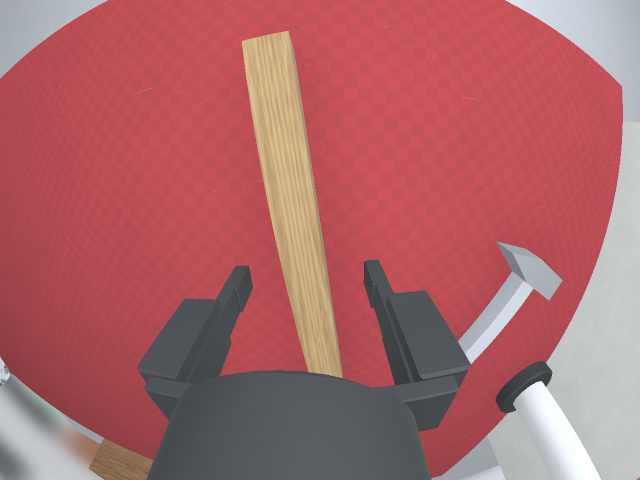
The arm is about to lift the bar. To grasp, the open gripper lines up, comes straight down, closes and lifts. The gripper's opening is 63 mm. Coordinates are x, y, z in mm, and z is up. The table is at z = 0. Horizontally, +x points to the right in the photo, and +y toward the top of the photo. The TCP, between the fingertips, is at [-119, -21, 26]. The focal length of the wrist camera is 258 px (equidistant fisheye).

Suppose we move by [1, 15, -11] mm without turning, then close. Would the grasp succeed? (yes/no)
yes

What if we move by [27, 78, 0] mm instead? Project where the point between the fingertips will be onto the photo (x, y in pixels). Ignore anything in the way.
[361, 126]

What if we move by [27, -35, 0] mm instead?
[351, 323]

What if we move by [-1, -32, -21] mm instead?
[307, 301]
